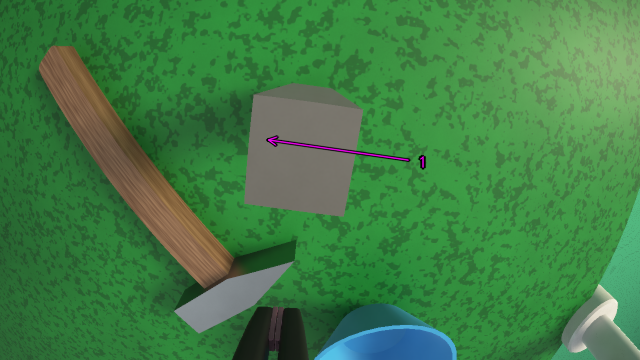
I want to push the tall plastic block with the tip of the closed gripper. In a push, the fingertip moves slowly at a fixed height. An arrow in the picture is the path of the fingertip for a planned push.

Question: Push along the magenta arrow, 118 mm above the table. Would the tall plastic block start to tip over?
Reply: Yes.
